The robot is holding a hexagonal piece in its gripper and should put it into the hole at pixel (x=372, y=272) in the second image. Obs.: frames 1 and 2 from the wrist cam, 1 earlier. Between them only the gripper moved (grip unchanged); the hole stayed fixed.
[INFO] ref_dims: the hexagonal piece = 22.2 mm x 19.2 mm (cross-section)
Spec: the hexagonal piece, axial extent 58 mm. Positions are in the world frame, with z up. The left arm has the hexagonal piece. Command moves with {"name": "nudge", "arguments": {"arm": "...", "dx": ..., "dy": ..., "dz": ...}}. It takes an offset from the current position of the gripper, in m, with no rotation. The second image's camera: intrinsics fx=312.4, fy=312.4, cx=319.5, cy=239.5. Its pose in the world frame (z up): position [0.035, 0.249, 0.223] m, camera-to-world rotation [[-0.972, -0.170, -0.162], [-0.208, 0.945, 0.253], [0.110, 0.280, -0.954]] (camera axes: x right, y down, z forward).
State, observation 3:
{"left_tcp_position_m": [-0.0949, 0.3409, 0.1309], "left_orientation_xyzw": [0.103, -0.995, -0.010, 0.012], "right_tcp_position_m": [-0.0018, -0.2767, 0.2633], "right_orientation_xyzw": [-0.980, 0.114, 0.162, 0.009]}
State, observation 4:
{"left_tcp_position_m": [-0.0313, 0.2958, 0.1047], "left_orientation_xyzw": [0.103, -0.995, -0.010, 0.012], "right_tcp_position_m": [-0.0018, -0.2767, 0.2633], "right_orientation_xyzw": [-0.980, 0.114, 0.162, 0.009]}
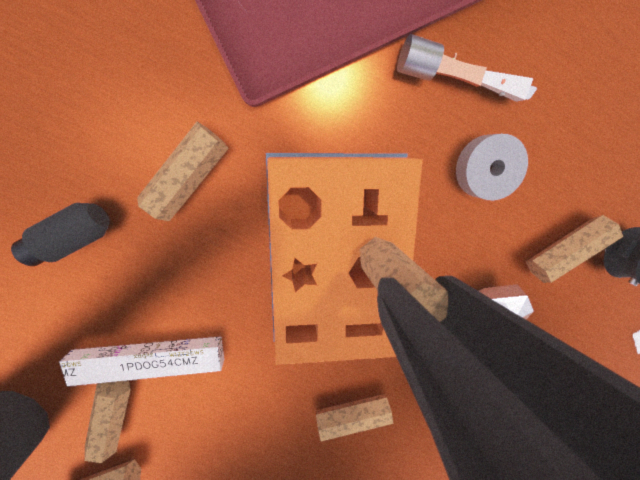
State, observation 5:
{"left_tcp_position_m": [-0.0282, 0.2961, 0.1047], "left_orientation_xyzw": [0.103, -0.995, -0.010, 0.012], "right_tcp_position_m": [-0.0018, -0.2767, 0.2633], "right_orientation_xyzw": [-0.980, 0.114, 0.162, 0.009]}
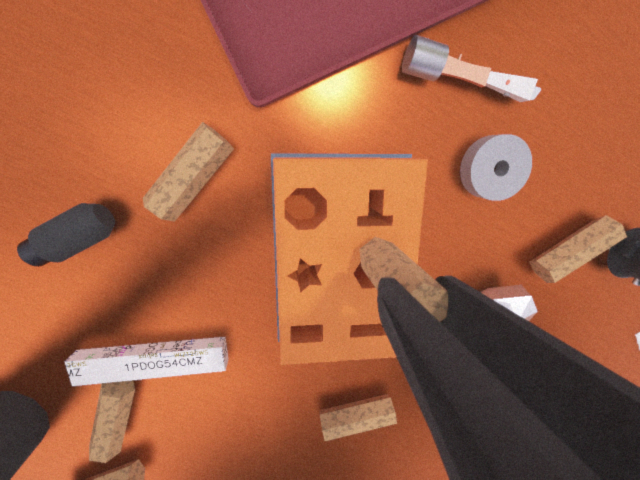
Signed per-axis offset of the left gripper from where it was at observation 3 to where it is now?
[0.0667, -0.0448, -0.0262]

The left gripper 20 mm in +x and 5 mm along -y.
{"name": "nudge", "arguments": {"arm": "left", "dx": 0.0200, "dy": -0.0050, "dz": 0.0000}}

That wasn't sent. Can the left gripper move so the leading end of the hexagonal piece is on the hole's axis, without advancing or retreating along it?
{"name": "nudge", "arguments": {"arm": "left", "dx": -0.0033, "dy": 0.0139, "dz": 0.0000}}
